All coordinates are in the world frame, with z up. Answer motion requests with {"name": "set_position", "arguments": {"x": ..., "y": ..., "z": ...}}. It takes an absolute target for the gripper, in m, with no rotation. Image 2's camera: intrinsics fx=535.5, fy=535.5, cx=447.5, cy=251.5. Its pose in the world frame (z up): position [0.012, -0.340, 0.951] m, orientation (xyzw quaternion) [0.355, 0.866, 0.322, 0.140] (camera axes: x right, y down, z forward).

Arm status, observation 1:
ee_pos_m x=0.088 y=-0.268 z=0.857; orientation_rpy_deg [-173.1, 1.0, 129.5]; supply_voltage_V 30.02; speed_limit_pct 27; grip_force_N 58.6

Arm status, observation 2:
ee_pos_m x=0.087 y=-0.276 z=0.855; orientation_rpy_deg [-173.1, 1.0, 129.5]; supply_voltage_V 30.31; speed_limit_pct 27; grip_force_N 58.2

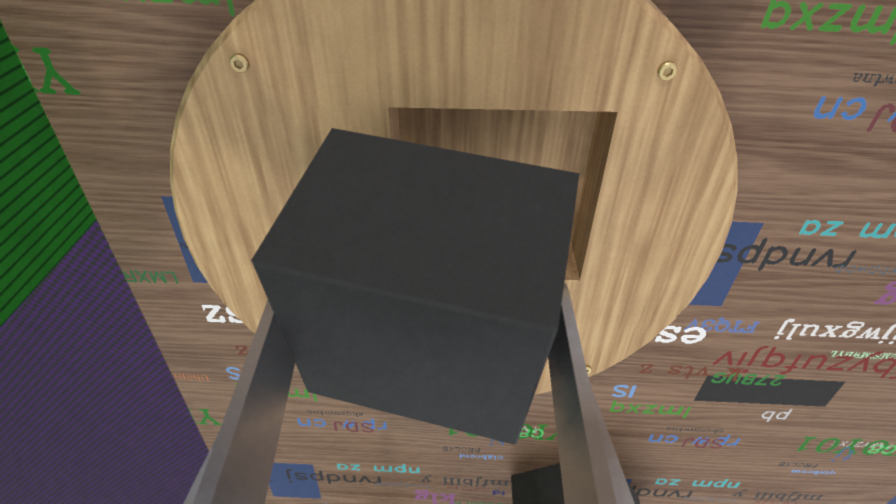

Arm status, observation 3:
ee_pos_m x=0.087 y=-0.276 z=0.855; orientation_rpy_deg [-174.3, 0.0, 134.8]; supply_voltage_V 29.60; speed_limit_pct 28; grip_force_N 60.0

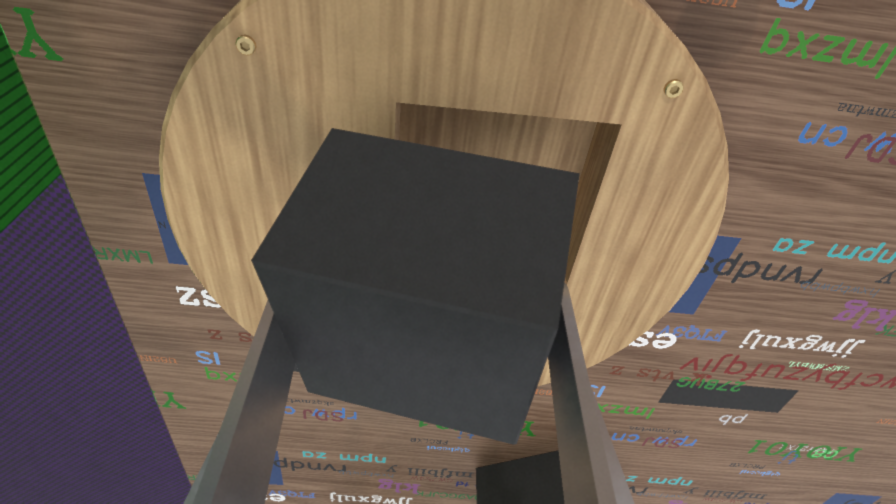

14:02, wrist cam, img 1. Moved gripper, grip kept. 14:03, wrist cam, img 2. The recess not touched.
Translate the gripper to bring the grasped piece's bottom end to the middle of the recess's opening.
{"name": "set_position", "arguments": {"x": 0.081, "y": -0.263, "z": 0.836}}
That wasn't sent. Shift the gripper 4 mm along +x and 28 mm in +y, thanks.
{"name": "set_position", "arguments": {"x": 0.091, "y": -0.248, "z": 0.855}}
